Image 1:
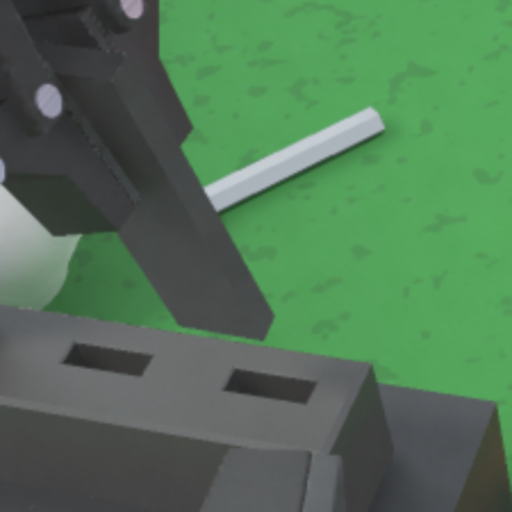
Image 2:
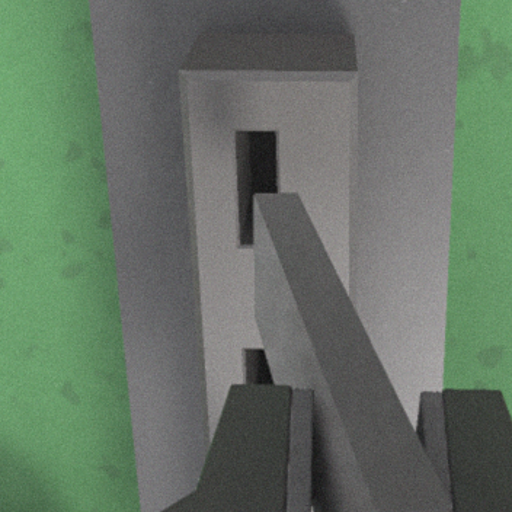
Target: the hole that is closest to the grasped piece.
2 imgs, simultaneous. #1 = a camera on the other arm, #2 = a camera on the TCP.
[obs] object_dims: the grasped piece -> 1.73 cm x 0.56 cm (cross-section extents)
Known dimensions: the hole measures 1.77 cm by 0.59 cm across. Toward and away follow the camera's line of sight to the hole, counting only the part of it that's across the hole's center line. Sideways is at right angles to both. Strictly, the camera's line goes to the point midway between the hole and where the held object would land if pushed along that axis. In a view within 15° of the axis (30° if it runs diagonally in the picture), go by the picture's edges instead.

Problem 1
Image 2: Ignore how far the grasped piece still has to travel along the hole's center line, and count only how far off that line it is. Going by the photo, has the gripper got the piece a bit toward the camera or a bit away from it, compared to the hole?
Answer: A bit away from the camera, 1.2 mm.
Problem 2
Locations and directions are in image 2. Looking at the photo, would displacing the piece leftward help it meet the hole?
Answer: Yes
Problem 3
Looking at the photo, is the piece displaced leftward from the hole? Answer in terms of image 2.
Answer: No
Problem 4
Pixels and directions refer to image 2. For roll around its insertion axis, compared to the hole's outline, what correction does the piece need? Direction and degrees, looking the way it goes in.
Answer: Counterclockwise 2°
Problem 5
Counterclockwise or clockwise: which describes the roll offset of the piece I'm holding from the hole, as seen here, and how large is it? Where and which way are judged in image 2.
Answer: Clockwise, 2°.
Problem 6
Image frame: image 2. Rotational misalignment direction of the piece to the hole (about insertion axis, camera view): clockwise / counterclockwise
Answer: clockwise
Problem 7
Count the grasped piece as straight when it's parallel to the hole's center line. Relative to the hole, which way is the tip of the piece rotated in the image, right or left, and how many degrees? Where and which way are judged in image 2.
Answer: Left, 11 degrees
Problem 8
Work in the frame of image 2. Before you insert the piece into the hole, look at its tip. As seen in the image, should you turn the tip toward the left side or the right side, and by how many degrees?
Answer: The right side, 11 degrees
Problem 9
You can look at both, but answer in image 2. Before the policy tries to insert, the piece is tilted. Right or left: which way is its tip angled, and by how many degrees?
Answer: Left, 11 degrees
